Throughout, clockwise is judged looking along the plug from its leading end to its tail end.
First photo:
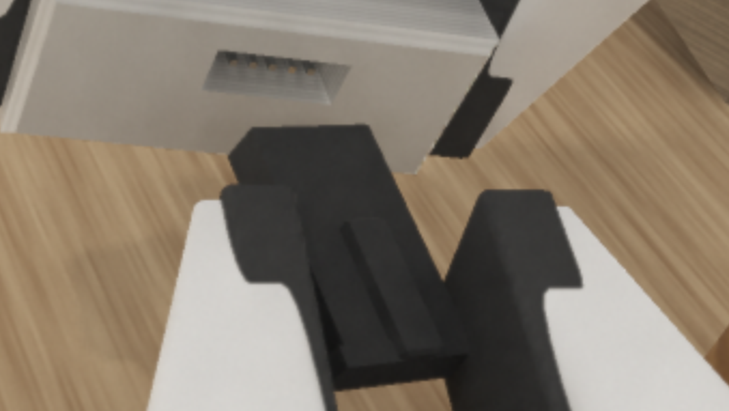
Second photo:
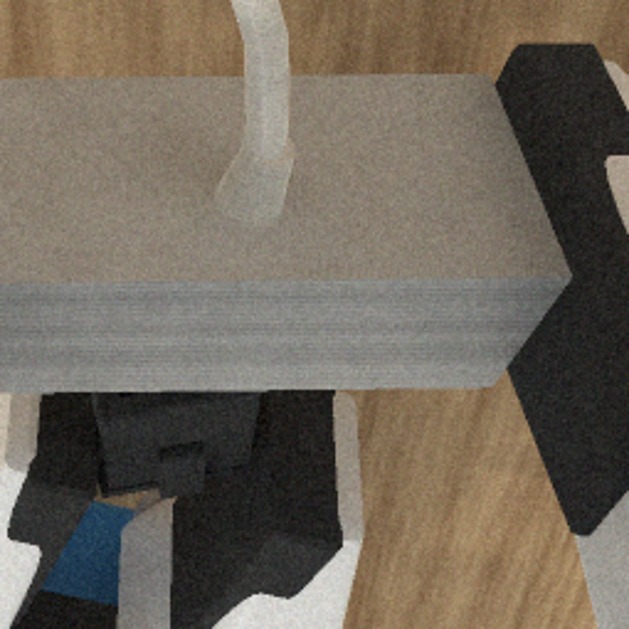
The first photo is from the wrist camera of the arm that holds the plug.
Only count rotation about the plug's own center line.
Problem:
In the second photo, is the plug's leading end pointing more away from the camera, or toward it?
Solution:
Toward

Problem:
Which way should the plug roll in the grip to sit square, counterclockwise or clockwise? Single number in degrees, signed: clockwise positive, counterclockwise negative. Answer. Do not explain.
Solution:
19
